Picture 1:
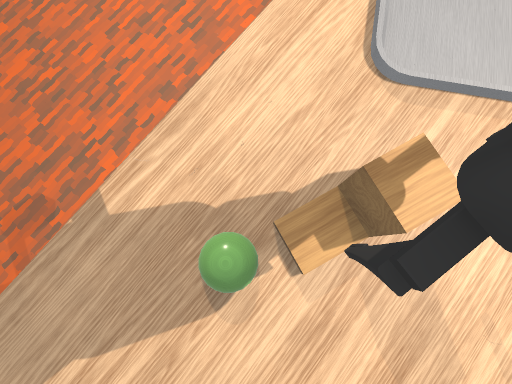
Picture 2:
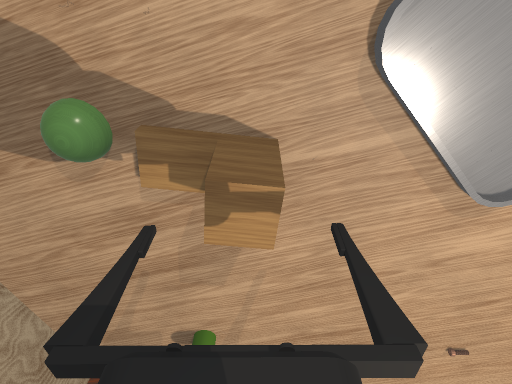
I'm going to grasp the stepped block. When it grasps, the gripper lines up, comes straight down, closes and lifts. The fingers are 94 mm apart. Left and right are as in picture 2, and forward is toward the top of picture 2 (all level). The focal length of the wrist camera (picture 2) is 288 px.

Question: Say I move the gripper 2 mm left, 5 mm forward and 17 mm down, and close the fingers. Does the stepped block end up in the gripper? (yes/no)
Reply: yes

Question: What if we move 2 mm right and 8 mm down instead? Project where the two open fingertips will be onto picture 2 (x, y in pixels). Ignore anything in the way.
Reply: (164, 218) and (332, 216)

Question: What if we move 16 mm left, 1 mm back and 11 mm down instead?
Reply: (133, 216) and (298, 214)

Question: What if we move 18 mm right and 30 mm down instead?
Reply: (199, 197) and (350, 195)

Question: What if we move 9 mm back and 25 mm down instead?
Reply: (170, 214) and (320, 212)
